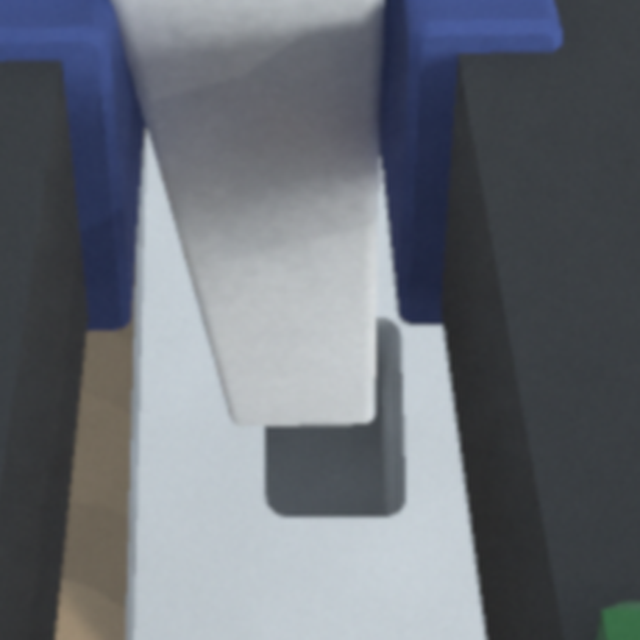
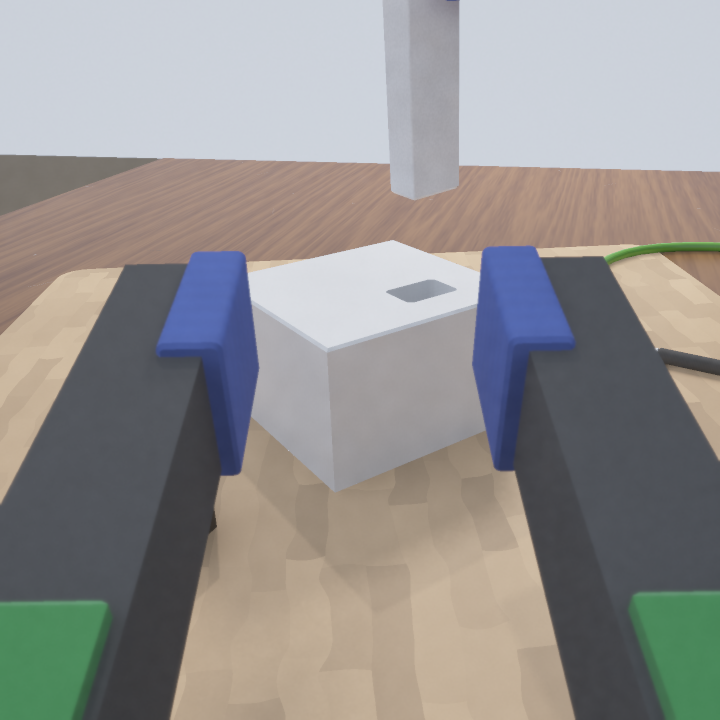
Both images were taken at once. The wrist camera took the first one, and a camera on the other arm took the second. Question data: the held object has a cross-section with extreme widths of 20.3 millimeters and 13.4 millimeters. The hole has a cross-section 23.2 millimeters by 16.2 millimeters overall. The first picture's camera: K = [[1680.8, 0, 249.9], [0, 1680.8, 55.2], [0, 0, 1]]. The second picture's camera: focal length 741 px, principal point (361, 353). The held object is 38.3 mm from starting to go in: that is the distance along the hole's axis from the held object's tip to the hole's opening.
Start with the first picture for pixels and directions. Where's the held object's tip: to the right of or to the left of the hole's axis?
Left
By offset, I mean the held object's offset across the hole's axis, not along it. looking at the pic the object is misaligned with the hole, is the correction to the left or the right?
to the right
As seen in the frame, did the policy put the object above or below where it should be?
Above
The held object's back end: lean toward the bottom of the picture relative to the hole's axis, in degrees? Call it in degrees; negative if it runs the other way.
-4
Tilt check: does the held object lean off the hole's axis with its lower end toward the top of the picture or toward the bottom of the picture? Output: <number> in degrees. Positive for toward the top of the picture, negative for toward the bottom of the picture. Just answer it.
-4
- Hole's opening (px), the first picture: (334, 414)
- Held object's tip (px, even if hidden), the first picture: (299, 322)
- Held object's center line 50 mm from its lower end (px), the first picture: (275, 106)
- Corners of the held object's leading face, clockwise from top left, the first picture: (240, 234), (355, 230), (362, 414), (242, 417)
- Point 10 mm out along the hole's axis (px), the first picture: (337, 398)
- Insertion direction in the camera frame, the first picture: [0.01, 0.37, 0.93]
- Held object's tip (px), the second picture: (425, 190)
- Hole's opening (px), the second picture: (421, 290)
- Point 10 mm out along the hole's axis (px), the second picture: (421, 264)
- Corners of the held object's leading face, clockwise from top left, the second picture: (394, 193), (435, 181), (456, 188), (414, 200)
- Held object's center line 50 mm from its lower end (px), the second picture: (421, 33)
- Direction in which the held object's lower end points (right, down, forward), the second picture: [0.06, 0.87, 0.50]
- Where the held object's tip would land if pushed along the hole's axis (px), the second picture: (424, 295)
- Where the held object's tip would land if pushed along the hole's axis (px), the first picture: (294, 396)
